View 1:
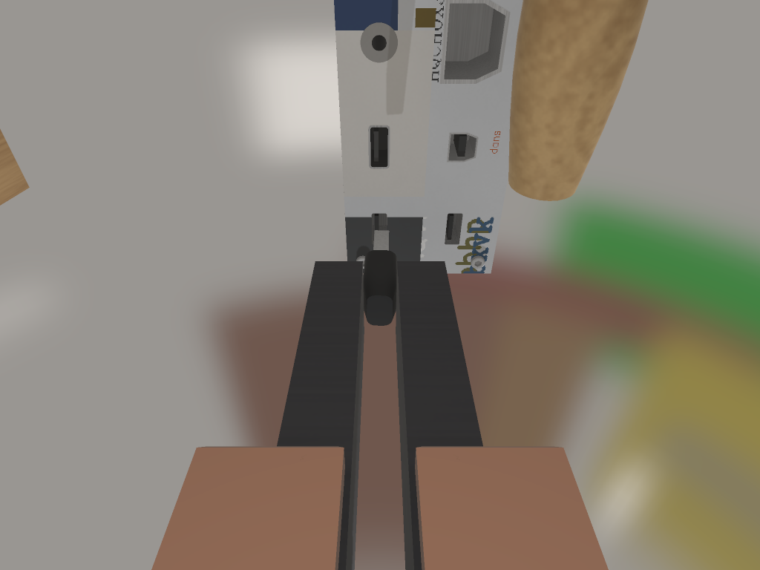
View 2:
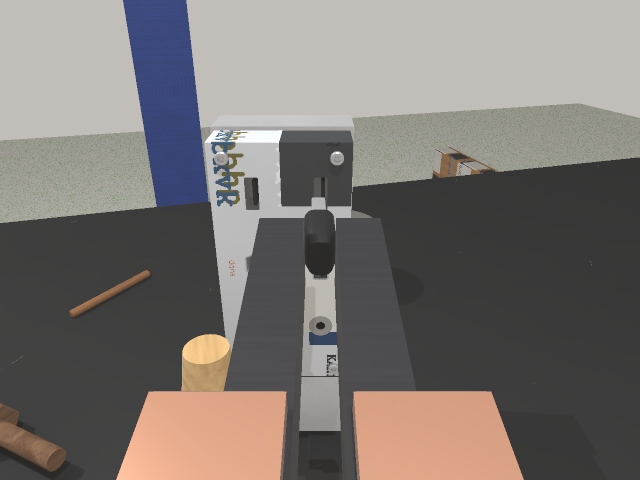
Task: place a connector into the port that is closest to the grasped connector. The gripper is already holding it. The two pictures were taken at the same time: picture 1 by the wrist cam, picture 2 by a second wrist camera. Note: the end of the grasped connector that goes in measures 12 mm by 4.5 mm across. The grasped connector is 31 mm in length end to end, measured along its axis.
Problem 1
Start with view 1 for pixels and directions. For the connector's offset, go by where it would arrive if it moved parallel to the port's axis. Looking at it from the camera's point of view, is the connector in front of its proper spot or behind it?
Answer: front
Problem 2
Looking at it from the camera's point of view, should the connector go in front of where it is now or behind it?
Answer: behind
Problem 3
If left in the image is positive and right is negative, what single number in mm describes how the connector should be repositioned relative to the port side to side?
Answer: +0.8 mm
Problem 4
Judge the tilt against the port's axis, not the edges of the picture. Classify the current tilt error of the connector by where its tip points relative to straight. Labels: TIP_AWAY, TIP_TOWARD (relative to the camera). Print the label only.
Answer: TIP_AWAY
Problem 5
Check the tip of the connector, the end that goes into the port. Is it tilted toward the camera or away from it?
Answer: Away from it
